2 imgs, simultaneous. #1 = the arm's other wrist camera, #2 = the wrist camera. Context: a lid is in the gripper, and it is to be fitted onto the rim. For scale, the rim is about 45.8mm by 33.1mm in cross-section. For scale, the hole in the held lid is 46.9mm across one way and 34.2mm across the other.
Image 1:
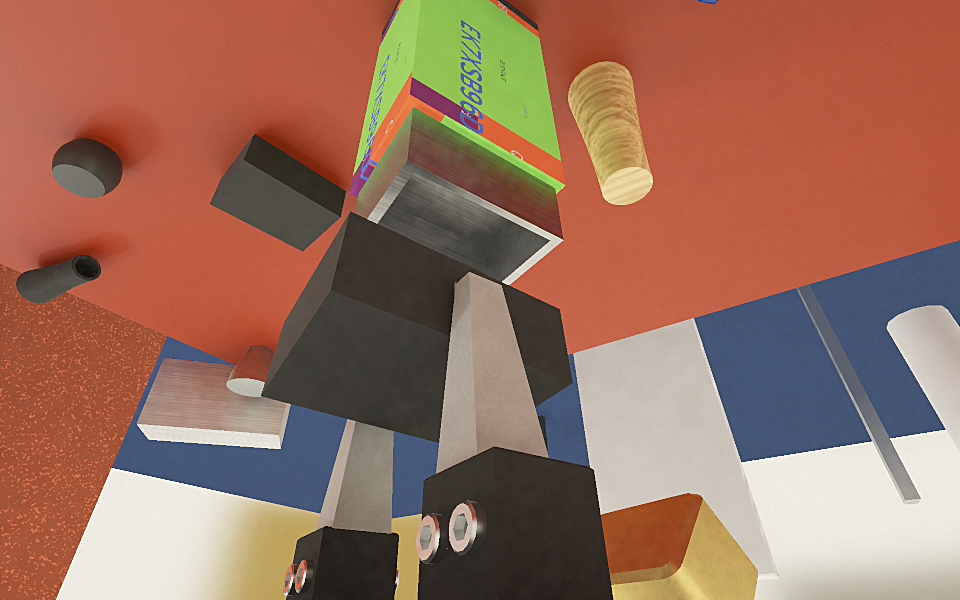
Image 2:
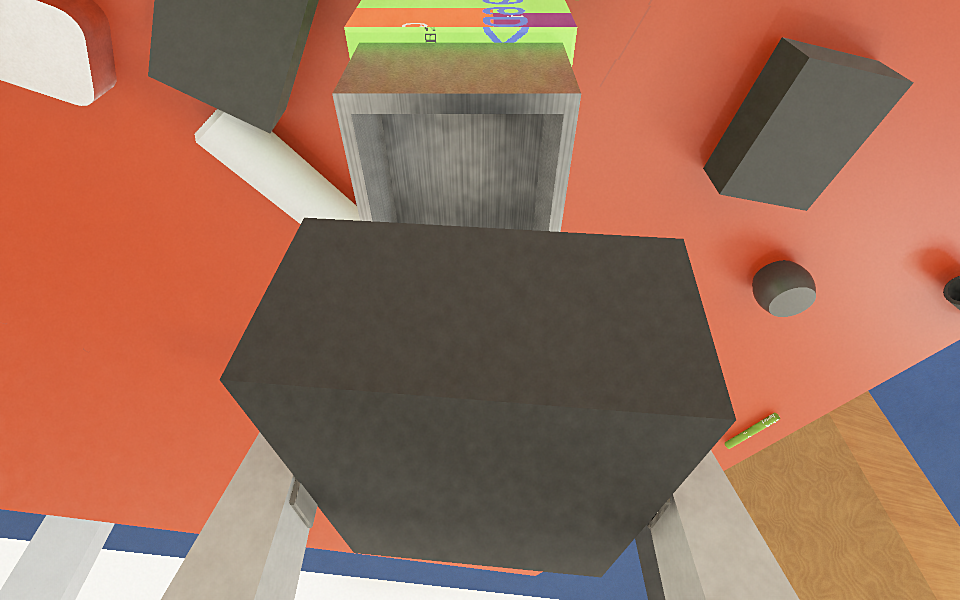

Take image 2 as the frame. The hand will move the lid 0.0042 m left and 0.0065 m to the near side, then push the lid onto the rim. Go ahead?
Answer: Not yet. Swing the lid's tail end 5.0° right and 3.2° to the near side, pivoting on its leading end. Then make that move, and push it straight on.
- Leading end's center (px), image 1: (421, 314)
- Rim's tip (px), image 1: (455, 242)
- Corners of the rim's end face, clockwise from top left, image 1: (407, 160), (563, 240), (490, 300), (348, 245)
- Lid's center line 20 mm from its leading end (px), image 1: (415, 389)
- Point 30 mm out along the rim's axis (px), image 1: (454, 341)
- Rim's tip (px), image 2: (461, 232)
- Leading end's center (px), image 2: (487, 365)
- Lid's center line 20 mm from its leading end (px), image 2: (473, 510)
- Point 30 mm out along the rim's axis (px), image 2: (454, 382)
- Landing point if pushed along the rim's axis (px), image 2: (485, 261)
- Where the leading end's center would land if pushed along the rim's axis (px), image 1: (426, 242)
